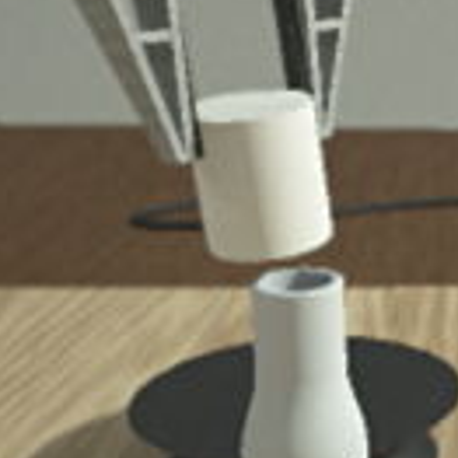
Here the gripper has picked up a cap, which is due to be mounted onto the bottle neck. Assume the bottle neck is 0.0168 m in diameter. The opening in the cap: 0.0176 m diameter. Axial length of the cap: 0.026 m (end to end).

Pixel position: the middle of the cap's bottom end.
[271, 239]

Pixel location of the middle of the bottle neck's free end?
[296, 280]

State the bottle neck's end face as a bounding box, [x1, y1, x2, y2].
[250, 267, 342, 294]

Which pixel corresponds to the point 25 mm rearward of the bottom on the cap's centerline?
[249, 111]

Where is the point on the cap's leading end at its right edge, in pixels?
[330, 231]

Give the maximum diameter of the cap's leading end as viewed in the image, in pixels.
122 px

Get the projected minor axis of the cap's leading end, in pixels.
40 px

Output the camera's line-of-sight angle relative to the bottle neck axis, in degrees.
73°

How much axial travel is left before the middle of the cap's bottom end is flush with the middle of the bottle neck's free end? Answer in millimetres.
7.0 mm

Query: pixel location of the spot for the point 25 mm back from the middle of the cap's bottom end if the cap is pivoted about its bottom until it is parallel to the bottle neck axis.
[263, 108]

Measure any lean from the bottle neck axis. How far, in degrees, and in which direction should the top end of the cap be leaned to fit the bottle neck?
6° to the right

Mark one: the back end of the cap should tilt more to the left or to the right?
right

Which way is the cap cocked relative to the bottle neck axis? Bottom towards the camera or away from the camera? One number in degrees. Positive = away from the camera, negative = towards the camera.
5

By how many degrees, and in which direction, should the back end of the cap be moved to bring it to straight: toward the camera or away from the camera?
5°, away from the camera

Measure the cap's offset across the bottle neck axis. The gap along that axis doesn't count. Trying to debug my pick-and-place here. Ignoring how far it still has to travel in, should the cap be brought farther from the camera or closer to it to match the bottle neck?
Closer
